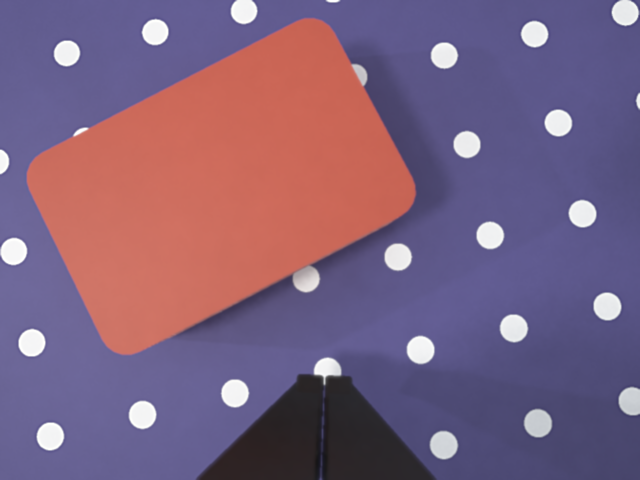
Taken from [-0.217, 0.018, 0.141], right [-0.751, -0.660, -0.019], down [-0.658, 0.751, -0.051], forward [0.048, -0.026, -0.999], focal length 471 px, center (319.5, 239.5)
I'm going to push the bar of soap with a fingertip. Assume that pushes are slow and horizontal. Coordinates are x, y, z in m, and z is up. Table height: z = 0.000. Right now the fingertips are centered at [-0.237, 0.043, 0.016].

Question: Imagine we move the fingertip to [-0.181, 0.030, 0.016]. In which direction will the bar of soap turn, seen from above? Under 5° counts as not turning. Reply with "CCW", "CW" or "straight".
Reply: CW

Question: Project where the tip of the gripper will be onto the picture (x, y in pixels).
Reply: [199, 206]

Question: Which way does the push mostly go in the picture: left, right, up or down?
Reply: up

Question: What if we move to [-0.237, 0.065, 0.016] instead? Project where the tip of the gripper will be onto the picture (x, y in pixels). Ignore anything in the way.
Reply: [268, 451]
